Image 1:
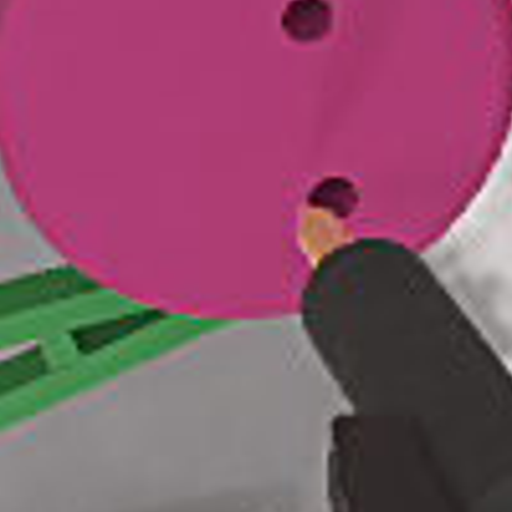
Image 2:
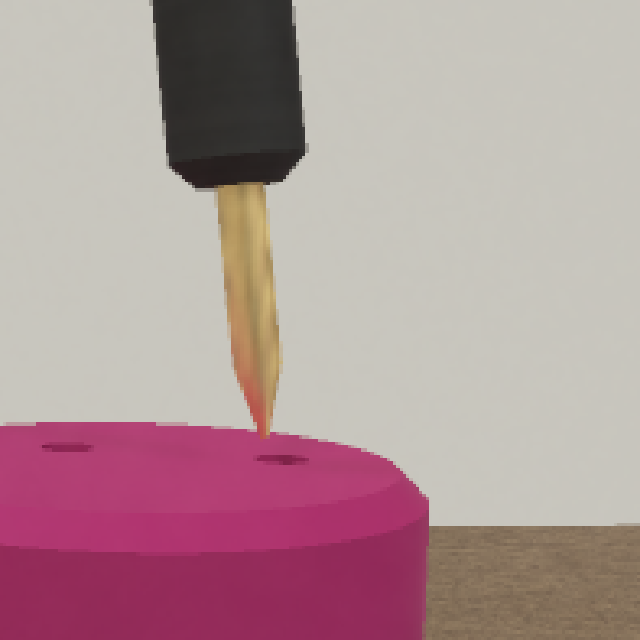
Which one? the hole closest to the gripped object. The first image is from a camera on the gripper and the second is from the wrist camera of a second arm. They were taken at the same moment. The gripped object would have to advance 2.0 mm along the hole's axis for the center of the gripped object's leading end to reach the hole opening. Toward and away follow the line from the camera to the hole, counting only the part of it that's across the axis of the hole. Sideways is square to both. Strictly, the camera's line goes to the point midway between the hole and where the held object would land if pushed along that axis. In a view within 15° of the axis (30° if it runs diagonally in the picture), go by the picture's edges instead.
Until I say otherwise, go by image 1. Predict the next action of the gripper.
Swing the gripped object's tail end 4.4° to the left and 6.8° further from the camera, pivoting on its tip. Move the gripped object 2.6 mm to the right and 1.8 mm further from the camera. Then slide it straight in.

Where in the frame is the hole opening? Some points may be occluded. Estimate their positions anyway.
[332, 199]

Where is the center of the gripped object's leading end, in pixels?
[301, 207]

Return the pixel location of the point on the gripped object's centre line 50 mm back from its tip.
[482, 466]

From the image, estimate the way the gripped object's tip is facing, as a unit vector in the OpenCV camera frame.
[-0.11, -0.18, 0.98]

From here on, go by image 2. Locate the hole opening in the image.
[281, 459]

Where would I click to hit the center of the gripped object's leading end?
[264, 438]

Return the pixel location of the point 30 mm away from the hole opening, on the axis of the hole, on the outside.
[294, 69]

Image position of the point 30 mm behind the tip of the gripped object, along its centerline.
[226, 44]

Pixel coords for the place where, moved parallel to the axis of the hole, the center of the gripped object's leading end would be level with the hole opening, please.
[263, 464]

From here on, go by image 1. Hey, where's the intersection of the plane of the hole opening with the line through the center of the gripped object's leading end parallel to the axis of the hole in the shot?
[296, 195]

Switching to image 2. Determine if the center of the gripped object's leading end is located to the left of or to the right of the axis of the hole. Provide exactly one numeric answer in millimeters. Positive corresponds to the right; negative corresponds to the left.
-1.4

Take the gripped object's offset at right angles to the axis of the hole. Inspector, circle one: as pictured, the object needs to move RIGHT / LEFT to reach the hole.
Right
